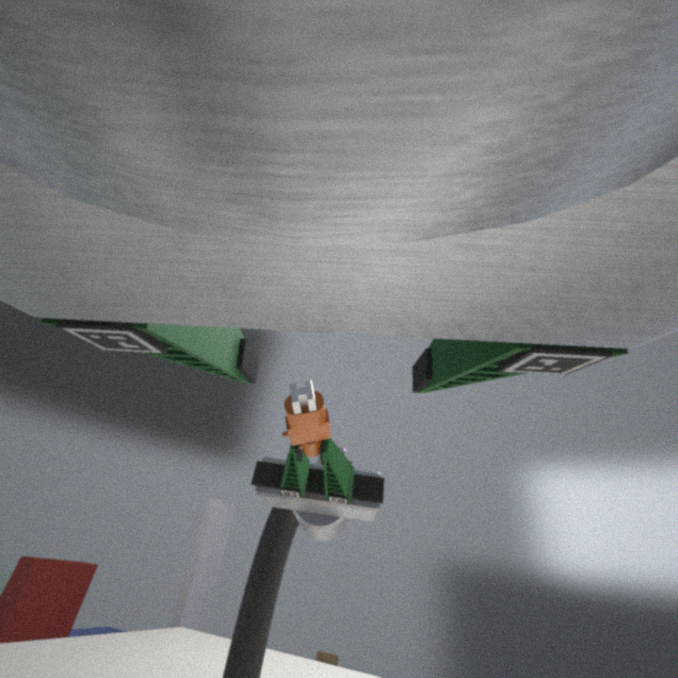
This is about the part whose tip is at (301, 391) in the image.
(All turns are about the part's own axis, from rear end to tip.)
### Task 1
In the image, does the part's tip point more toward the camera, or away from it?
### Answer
Toward

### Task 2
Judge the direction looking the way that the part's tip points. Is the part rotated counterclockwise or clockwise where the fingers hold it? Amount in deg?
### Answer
19 deg clockwise
